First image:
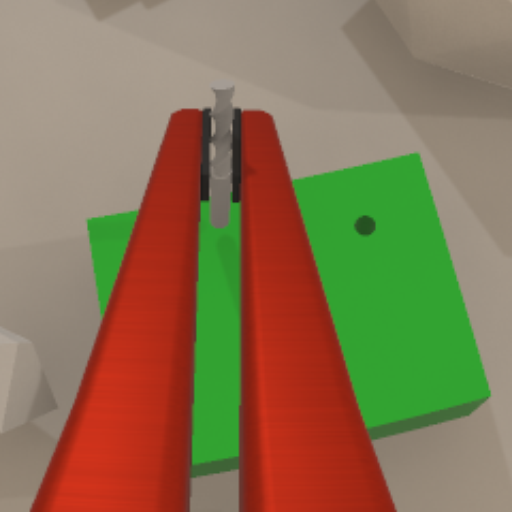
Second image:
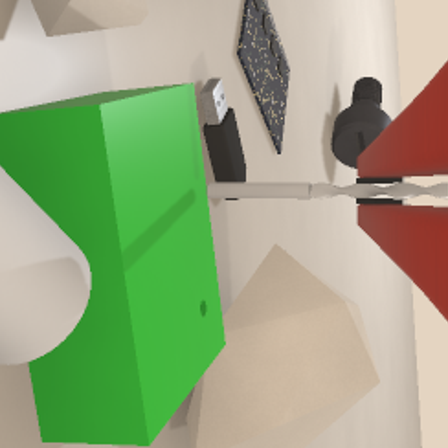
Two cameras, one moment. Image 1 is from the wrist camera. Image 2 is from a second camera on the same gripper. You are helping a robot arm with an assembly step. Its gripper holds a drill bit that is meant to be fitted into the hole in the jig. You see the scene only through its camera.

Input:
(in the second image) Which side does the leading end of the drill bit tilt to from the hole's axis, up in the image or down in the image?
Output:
up
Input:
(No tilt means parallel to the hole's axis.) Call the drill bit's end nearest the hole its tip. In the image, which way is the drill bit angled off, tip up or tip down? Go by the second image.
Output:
Tip up
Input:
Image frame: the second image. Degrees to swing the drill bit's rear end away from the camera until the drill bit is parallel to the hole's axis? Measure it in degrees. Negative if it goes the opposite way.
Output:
-1
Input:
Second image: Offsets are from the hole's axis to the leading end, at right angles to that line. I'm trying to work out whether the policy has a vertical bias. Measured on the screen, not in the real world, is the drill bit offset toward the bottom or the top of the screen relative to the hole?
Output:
Top
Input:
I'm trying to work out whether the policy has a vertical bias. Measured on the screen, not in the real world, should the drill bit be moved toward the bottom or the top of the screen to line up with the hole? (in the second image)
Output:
Bottom
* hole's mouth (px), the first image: (365, 225)
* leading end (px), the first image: (219, 220)
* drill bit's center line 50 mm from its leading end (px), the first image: (221, 101)
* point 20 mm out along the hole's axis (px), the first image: (373, 188)
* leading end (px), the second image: (208, 190)
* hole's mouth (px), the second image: (203, 308)
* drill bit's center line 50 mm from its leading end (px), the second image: (423, 190)
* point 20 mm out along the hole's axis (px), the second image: (285, 306)
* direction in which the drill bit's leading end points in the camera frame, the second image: [-0.96, 0.00, 0.26]
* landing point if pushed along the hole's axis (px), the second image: (198, 191)
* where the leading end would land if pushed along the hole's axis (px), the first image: (220, 224)
